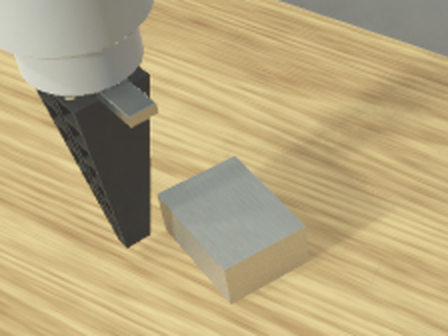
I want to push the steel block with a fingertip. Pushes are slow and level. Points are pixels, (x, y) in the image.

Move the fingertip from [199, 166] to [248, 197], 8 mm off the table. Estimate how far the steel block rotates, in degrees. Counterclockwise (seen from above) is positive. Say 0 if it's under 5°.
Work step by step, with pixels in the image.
In the image, it goes mostly right.
The center of mass is at [233, 227]. Projected to the push's height, it's at [234, 235].
The push's line passes above the center of mass.
Pushing right, above the center of mass, turns it clockwise.
Answer: -16
